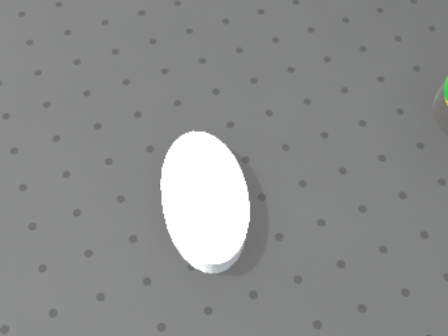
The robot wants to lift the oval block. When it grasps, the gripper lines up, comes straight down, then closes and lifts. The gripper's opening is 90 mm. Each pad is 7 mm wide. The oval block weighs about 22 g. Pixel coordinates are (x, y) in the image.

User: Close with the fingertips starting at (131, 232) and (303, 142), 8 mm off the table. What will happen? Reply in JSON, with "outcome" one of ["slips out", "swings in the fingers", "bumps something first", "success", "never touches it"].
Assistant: {"outcome": "success"}
